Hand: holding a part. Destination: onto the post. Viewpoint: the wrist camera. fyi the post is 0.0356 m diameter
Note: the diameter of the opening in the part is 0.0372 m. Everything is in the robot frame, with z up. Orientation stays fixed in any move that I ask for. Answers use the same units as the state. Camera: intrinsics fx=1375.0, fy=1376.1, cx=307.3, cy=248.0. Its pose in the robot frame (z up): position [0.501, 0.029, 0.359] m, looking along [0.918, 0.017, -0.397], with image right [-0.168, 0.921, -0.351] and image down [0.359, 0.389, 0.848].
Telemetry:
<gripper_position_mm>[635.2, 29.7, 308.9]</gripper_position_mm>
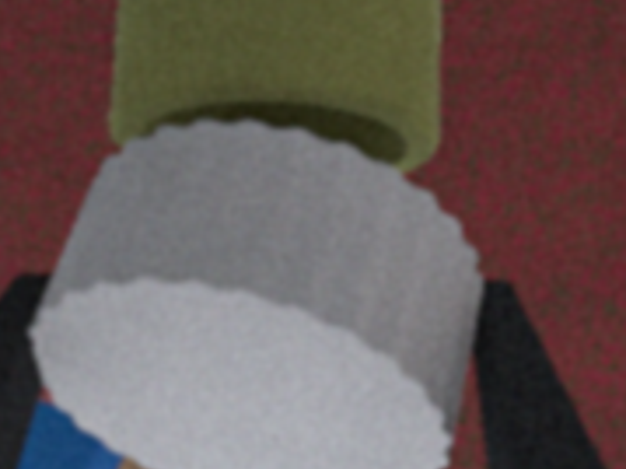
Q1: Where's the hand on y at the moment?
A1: 29.7 mm
